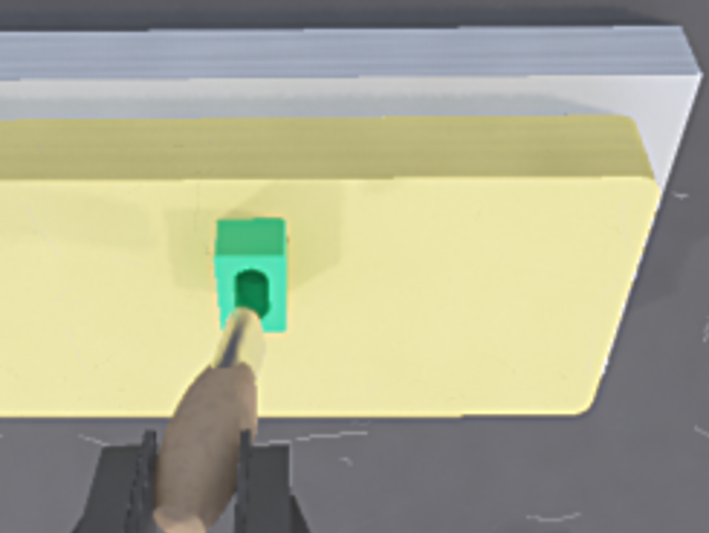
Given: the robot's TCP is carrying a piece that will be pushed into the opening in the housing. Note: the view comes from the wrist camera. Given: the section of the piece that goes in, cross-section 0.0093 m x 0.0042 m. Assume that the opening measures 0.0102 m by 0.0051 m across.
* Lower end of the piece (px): (248, 332)
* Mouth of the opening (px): (251, 295)
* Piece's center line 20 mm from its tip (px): (207, 445)
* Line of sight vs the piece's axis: 49 degrees
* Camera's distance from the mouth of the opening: 14.8 cm
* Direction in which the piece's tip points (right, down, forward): [0.23, -0.75, 0.61]
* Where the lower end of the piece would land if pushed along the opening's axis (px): (251, 286)
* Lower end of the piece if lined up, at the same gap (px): (249, 341)

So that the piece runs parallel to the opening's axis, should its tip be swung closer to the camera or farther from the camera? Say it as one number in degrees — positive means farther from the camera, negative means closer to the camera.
1

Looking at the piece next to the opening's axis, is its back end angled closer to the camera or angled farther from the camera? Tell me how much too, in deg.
1 degree farther

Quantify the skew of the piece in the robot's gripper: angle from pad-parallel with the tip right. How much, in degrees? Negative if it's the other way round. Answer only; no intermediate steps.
13

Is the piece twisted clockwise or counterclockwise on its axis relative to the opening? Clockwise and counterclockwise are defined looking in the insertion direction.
Counterclockwise

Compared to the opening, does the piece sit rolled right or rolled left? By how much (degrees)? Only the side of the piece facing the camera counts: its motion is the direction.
11 degrees left

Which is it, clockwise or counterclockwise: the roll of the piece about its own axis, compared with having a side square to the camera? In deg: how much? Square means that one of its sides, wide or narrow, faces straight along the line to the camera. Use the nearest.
27 degrees counterclockwise

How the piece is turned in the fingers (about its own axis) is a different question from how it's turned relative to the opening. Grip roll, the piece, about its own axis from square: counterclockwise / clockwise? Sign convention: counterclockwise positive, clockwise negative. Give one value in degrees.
11

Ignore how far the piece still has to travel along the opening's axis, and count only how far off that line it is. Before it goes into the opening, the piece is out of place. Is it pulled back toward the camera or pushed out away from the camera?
Pulled back
